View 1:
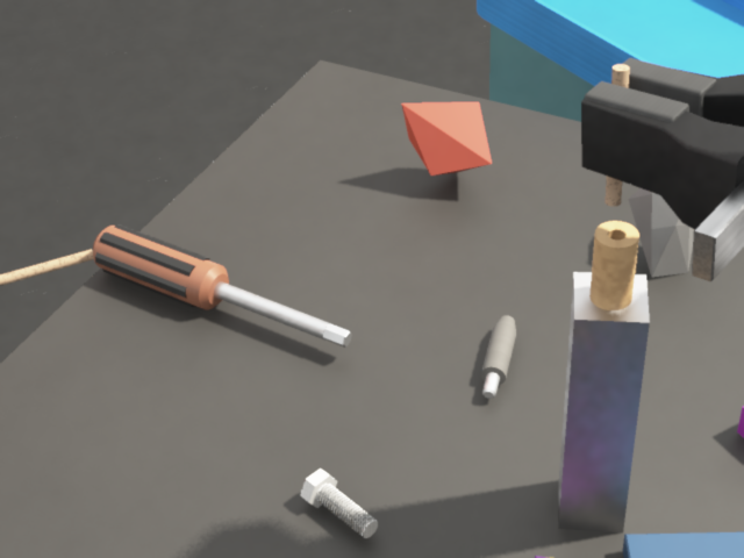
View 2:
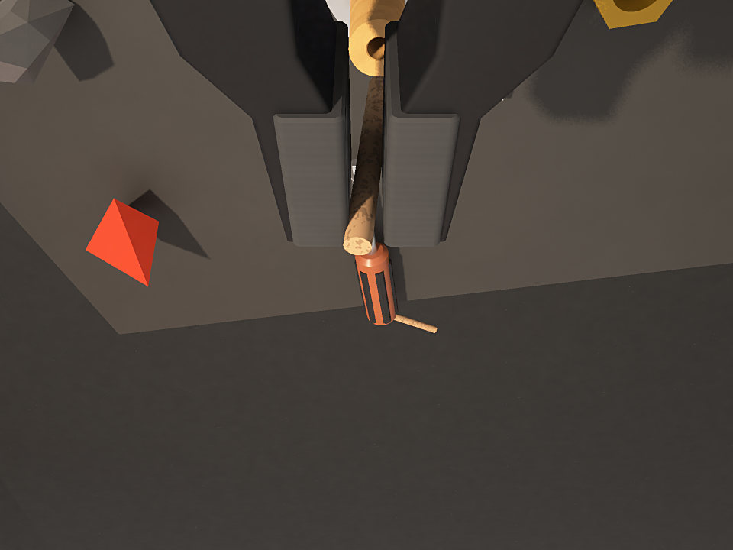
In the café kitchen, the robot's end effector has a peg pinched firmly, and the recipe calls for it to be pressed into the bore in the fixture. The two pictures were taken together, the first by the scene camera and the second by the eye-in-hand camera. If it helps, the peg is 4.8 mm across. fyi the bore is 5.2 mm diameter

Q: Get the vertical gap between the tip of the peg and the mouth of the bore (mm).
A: 11.2
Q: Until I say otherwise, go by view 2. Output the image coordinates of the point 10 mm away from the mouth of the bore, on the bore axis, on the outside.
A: (379, 72)
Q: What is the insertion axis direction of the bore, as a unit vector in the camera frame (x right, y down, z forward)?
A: [0.00, -0.76, 0.65]
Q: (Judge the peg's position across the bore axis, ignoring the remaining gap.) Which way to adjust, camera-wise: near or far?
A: Near.
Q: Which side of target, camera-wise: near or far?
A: Far.
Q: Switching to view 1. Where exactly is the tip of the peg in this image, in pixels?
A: (613, 202)
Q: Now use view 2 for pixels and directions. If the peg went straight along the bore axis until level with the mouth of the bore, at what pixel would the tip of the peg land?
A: (379, 58)
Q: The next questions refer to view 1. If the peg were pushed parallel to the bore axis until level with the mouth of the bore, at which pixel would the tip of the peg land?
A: (610, 231)
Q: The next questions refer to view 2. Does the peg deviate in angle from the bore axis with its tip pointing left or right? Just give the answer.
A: Right
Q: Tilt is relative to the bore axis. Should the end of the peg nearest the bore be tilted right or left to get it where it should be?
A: left
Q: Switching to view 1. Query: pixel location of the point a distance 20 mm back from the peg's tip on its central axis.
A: (616, 143)
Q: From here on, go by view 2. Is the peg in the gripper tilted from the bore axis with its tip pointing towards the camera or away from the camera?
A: Towards
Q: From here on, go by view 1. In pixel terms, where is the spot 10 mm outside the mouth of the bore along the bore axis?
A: (619, 208)
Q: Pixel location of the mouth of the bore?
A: (617, 234)
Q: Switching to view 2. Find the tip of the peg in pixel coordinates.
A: (380, 85)
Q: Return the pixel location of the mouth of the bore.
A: (378, 49)
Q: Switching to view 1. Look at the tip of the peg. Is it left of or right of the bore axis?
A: Left
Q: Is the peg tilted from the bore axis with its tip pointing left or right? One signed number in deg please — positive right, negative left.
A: 1.8
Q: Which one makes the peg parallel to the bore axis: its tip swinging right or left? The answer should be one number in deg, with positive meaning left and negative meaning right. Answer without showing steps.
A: 1.8
